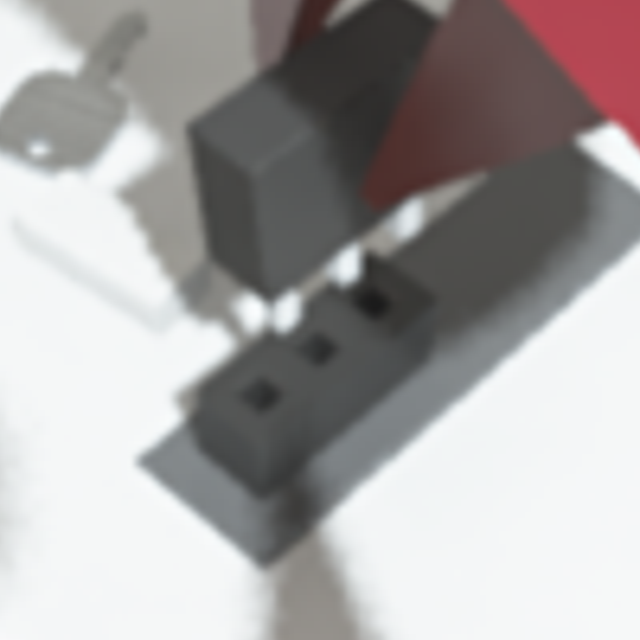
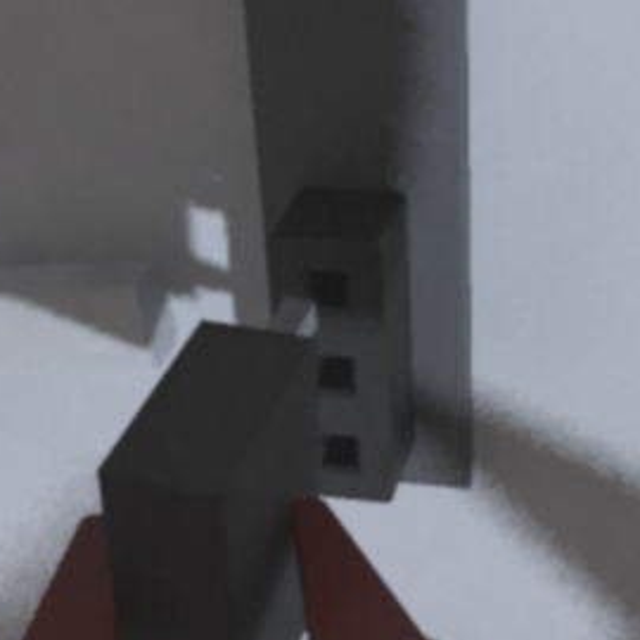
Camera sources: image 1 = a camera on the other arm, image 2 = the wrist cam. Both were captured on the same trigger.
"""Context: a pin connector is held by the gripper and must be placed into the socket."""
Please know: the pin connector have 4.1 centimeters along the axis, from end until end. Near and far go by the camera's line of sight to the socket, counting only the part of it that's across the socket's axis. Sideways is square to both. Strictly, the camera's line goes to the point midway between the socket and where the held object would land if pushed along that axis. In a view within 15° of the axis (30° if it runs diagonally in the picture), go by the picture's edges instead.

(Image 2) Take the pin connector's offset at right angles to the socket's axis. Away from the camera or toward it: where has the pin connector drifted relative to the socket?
Toward it

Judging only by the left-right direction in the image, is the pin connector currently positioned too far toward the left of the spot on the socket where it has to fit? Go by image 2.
Yes

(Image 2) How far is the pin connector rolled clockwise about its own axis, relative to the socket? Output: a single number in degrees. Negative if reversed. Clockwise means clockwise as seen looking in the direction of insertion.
4

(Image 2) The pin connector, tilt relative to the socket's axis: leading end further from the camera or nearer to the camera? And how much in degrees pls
Nearer, 4 degrees

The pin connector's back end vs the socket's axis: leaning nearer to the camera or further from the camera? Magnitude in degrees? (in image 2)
Further, 4 degrees
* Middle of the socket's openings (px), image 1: [317, 344]
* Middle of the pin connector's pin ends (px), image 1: [342, 272]
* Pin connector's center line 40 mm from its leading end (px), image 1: [323, 80]
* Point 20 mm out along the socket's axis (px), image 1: [319, 259]
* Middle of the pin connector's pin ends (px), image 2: [303, 396]
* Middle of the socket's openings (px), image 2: [331, 375]
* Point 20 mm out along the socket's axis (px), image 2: [290, 463]
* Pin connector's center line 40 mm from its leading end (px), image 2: [177, 618]
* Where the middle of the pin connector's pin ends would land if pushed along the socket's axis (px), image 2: [330, 342]
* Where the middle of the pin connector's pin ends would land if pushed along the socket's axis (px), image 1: [340, 326]
